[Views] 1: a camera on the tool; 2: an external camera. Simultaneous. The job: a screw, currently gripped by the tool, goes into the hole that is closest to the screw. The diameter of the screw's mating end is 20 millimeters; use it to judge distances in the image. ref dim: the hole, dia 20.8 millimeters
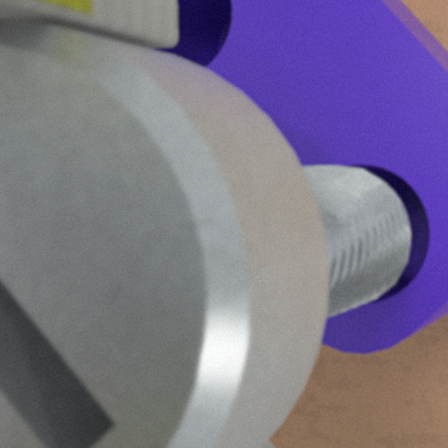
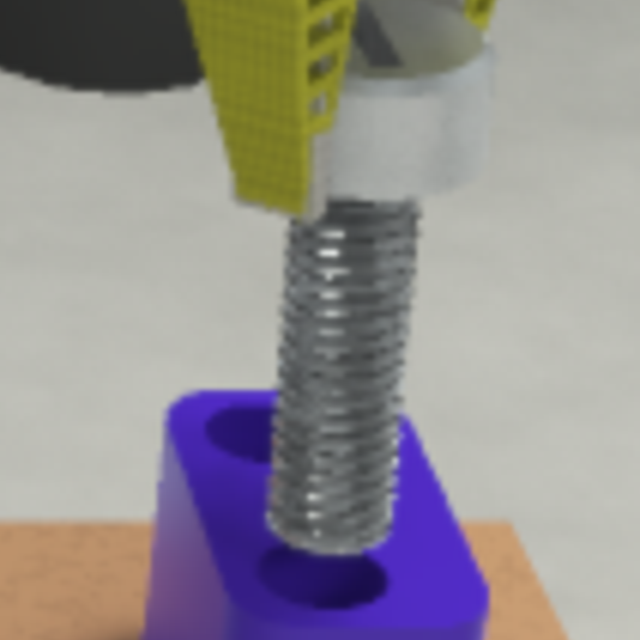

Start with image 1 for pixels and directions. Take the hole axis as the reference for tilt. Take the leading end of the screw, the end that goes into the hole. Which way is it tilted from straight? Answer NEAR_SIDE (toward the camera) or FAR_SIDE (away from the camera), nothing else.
NEAR_SIDE
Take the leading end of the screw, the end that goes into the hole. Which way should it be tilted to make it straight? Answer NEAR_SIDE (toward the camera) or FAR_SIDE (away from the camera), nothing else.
FAR_SIDE
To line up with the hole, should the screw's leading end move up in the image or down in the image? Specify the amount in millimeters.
0 mm
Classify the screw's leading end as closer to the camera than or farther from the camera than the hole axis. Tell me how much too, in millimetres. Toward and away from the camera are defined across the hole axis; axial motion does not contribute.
0 mm
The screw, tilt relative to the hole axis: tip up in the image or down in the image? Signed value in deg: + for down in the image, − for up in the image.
-0.4
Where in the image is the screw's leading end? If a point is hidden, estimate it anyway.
[346, 236]
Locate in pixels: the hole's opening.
[361, 234]
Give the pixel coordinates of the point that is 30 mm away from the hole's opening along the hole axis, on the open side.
[297, 243]
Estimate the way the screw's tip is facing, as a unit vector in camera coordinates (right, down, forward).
[0.21, -0.01, 0.98]
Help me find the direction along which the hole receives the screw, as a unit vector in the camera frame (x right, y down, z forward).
[0.18, 0.01, 0.98]
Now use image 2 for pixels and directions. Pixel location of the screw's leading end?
[328, 525]
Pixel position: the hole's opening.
[322, 574]
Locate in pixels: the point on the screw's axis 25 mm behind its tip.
[340, 379]
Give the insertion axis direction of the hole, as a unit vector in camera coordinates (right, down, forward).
[-0.08, 0.90, 0.42]
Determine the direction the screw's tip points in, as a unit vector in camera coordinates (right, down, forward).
[-0.05, 0.91, 0.41]
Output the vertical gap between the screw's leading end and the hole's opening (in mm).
9
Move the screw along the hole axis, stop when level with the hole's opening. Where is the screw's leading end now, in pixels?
[322, 575]
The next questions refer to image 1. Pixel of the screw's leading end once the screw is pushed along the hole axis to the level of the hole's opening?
[362, 234]
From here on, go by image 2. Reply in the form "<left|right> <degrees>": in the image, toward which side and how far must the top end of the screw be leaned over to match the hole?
right 2.1
